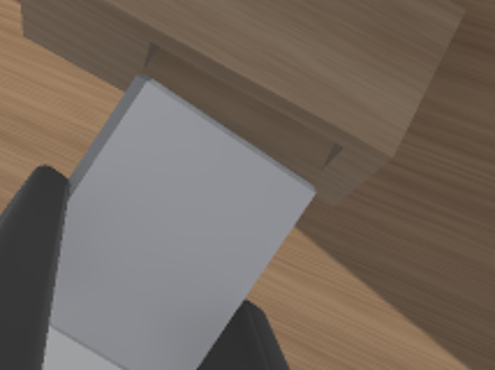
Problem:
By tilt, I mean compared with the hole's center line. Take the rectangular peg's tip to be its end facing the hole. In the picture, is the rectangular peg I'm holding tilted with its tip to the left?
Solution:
No
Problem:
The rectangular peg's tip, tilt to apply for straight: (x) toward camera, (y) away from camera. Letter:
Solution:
y
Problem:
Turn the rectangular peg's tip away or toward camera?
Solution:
away
